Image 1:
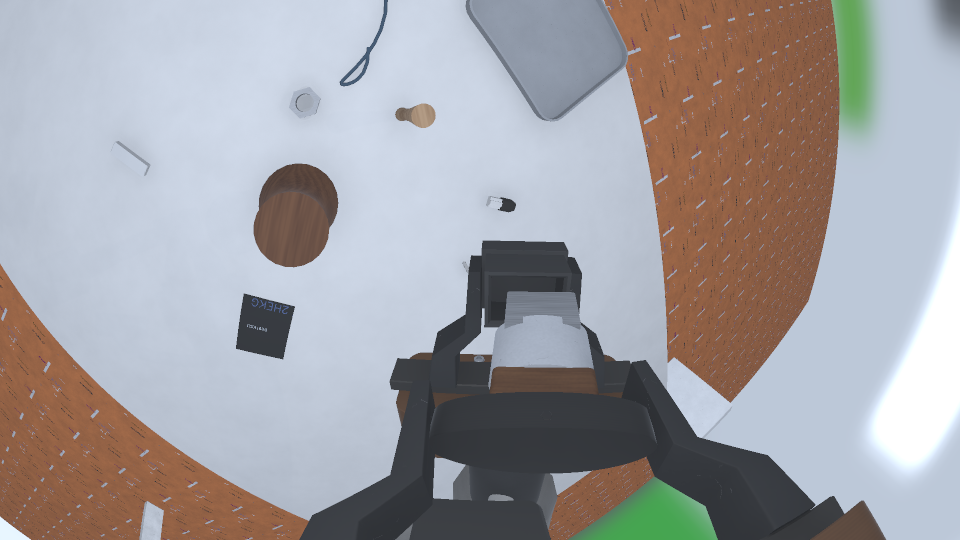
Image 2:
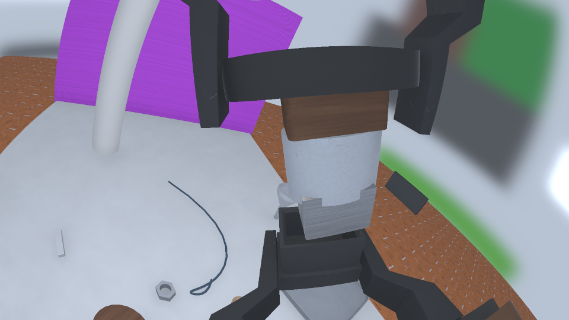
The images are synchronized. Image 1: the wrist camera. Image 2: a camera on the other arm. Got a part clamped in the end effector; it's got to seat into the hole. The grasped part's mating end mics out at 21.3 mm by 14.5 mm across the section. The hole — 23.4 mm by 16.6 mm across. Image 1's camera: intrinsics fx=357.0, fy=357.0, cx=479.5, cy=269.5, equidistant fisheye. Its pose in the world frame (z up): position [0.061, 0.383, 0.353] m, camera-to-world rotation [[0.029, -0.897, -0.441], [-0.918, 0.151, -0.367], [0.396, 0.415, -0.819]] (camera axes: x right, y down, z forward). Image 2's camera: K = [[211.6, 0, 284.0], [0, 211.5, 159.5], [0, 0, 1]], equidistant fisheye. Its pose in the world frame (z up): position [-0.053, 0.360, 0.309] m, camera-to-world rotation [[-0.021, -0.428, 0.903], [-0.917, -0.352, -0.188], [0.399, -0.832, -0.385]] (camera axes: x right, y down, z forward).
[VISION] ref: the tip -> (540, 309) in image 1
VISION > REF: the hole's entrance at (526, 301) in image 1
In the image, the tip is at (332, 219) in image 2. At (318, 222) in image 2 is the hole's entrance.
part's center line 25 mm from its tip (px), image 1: (542, 363)
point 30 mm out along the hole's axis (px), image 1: (535, 360)
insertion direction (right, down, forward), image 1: [0.04, -0.43, 0.90]
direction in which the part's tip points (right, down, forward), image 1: [0.12, -0.49, 0.87]
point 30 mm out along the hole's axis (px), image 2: (323, 141)
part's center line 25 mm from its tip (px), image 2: (334, 154)
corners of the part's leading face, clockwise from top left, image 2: (300, 211), (353, 201), (367, 227), (307, 240)
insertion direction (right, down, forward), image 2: [0.04, 0.91, 0.42]
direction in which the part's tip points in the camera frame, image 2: [0.11, 0.87, 0.48]
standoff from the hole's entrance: 2.4 mm
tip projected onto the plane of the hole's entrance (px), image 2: (331, 224)
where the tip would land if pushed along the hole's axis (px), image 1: (539, 305)
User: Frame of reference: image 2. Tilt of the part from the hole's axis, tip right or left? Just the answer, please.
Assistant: right
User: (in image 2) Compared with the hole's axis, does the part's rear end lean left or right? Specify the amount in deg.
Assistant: 3 degrees left
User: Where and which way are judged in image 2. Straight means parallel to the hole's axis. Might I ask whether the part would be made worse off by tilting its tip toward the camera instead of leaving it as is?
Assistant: No
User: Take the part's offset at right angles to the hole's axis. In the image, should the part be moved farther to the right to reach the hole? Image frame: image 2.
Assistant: No
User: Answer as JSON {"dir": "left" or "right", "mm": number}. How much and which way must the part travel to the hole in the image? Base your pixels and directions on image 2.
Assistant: {"dir": "left", "mm": 4.6}
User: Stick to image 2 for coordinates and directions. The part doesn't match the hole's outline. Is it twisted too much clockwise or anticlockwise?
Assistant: anticlockwise
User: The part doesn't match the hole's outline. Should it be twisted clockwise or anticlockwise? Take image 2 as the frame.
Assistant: clockwise
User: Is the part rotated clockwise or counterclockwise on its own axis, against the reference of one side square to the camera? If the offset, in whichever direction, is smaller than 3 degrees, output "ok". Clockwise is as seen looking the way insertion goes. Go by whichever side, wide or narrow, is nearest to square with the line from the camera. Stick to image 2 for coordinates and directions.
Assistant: counterclockwise
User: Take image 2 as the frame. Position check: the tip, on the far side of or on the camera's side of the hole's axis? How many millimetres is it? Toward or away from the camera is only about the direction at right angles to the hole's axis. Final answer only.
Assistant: 0.4 mm to the camera's side
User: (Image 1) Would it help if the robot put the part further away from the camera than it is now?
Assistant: No
